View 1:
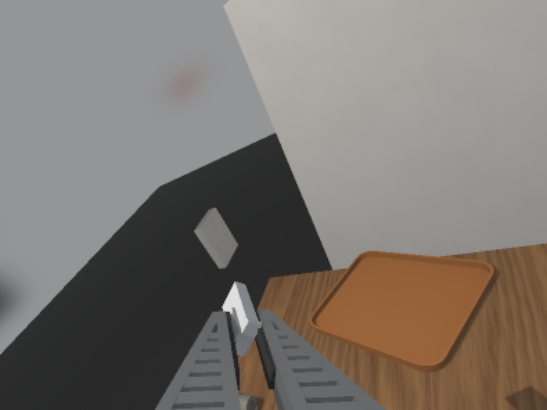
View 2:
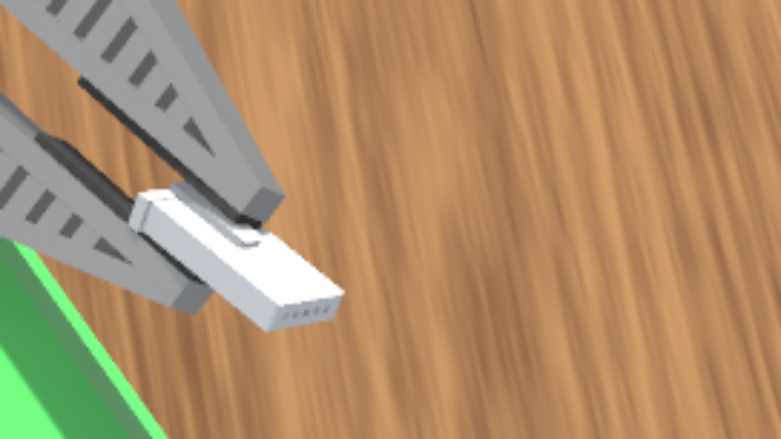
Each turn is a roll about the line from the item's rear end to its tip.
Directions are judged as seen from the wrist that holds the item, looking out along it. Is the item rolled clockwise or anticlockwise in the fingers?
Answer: Clockwise
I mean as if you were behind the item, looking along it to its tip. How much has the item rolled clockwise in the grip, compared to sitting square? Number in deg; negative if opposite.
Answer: +23
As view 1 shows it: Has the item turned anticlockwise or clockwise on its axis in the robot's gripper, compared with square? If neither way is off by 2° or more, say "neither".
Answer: Clockwise
